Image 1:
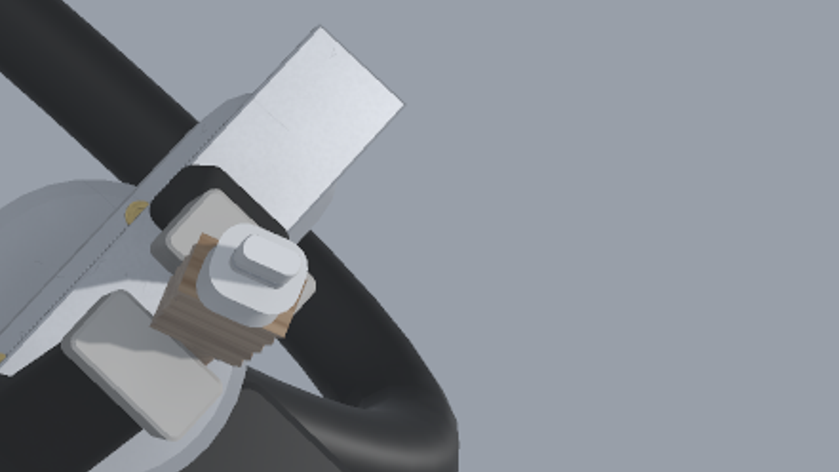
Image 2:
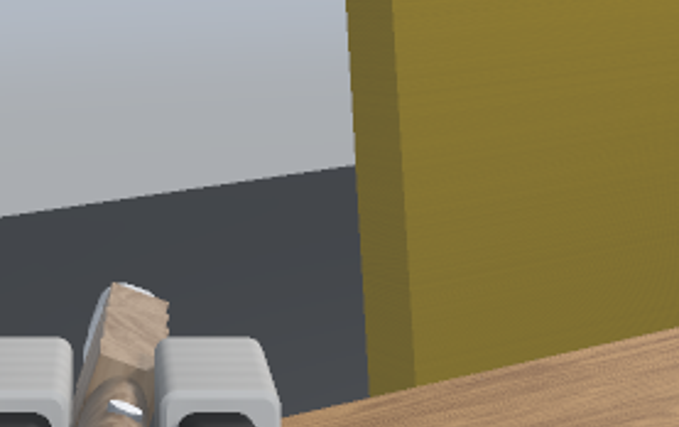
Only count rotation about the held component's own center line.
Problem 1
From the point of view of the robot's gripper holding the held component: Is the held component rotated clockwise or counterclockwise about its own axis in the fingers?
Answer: Clockwise
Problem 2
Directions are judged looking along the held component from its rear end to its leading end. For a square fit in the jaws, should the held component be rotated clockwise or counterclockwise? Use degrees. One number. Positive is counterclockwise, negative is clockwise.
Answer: 19
